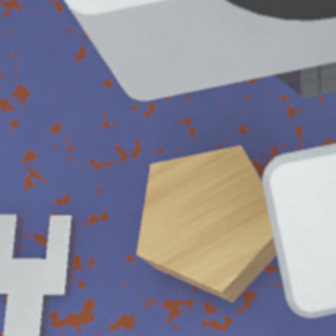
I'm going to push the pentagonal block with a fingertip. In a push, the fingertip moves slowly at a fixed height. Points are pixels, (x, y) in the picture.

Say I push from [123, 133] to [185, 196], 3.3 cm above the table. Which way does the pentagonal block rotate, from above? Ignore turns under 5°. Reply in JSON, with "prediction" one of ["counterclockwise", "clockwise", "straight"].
{"prediction": "straight"}
